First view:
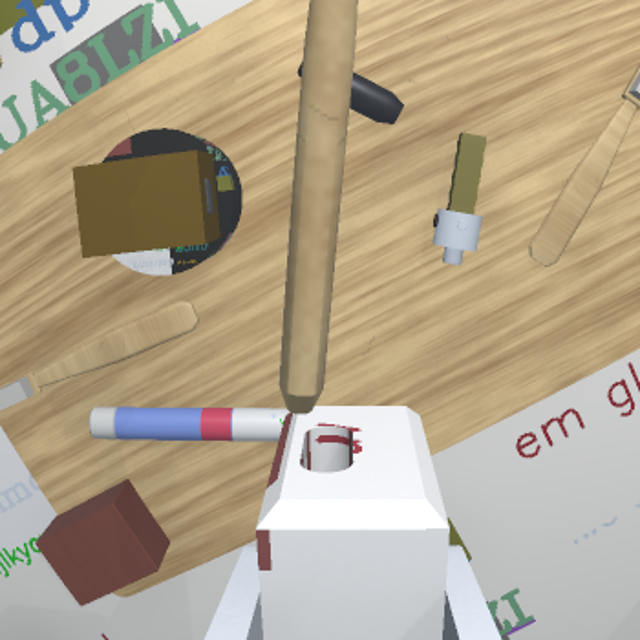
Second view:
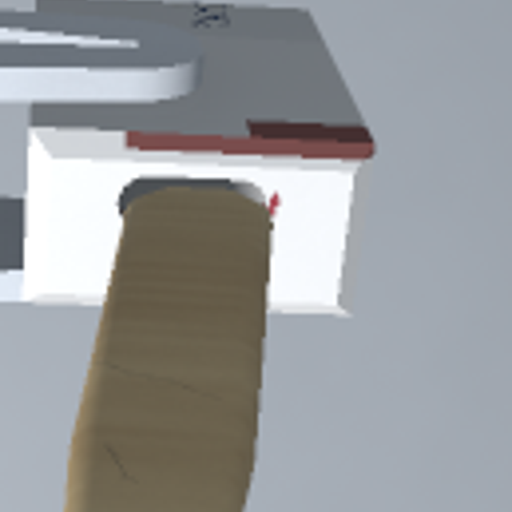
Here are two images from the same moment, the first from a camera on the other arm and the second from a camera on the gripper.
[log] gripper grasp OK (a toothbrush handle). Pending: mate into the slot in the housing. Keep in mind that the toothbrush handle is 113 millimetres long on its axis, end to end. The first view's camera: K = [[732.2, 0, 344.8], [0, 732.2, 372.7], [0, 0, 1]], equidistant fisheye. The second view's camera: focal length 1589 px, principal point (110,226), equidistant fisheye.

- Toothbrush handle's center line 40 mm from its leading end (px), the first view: (326,76)
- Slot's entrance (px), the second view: (193,206)

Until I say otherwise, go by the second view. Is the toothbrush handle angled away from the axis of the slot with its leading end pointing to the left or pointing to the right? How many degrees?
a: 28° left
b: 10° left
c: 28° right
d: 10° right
d

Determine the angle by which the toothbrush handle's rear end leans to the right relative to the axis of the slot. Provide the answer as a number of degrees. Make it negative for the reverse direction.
-10
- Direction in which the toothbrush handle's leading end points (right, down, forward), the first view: [-0.09, 0.91, 0.41]
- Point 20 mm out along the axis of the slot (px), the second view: (208,289)
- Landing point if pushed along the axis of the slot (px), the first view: (301,447)

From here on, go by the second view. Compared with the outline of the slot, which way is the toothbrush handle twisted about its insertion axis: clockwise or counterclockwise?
It's twisted counterclockwise.

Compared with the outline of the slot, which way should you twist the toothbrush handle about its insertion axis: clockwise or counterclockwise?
Twist it clockwise.
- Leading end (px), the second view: (201,201)

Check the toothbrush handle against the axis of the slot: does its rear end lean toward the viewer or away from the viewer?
Away

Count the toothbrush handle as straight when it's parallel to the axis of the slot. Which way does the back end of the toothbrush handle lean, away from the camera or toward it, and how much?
Away from the camera, 3 degrees.
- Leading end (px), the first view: (299,397)
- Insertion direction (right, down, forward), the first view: [0.01, 0.96, 0.27]

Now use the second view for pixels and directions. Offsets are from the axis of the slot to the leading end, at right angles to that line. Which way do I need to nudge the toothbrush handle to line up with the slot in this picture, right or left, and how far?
Left, 1 mm

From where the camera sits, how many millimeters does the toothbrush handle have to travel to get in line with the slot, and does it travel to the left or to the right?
1 mm, to the left
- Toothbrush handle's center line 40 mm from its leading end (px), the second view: (165,433)

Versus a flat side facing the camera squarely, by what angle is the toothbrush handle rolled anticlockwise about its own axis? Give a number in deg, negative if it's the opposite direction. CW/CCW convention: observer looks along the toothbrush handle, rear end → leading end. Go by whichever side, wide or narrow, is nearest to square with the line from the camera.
6
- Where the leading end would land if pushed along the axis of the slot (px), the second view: (196,176)
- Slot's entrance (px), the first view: (327,447)

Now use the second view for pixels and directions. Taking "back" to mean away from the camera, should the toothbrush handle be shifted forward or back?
back
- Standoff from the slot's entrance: 7 mm
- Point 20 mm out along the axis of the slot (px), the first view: (325,296)

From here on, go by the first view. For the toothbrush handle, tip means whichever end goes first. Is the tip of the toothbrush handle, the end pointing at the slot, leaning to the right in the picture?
No
